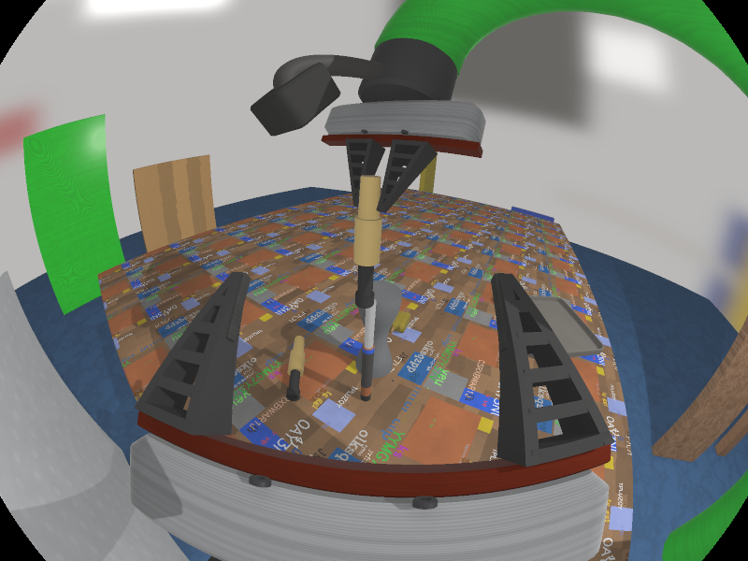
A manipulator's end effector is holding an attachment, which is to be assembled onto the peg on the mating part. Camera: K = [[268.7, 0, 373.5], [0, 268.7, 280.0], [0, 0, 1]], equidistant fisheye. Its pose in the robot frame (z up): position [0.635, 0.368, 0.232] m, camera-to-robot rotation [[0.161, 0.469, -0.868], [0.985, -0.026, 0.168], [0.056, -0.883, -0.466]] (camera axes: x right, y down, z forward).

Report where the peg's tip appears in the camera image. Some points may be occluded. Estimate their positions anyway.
[371, 301]
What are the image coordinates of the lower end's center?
[364, 303]
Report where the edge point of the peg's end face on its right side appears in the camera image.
[376, 301]
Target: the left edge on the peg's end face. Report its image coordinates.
[366, 300]
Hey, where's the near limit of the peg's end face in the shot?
[371, 303]
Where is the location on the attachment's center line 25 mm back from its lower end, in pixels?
[365, 276]
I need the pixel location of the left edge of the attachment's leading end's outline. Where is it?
[355, 303]
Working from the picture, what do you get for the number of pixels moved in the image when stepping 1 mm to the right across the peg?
1.2
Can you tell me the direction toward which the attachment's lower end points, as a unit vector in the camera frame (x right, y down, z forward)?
[-0.06, 0.88, 0.47]
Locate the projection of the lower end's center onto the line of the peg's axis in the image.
[371, 299]
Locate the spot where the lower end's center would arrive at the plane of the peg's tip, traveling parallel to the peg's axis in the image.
[364, 305]
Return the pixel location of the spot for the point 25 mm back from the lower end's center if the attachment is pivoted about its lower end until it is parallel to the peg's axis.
[365, 276]
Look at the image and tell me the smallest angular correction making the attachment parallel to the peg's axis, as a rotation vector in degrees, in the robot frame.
[0, 0, 0]
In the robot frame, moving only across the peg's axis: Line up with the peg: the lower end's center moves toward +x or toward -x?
-x
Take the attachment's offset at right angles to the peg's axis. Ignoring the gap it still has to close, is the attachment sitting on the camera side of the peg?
Yes
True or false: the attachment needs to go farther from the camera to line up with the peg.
True
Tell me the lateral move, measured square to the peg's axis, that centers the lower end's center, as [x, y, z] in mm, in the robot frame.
[-6.4, 6.7, 0.0]
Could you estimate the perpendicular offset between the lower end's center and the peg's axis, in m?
0.0092
